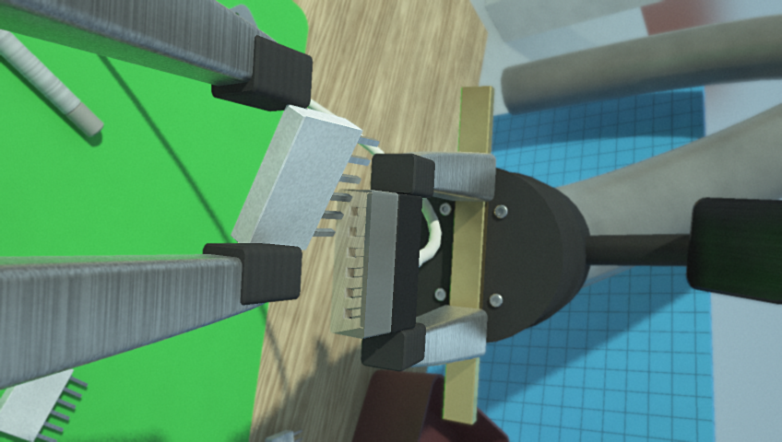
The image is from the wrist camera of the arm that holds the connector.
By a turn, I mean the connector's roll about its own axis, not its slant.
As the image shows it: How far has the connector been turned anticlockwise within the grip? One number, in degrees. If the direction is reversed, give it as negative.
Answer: -29
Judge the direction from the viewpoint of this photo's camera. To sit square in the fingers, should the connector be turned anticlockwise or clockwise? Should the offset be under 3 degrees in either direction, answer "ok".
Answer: Anticlockwise
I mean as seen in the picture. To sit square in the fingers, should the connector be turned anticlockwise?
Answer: Yes
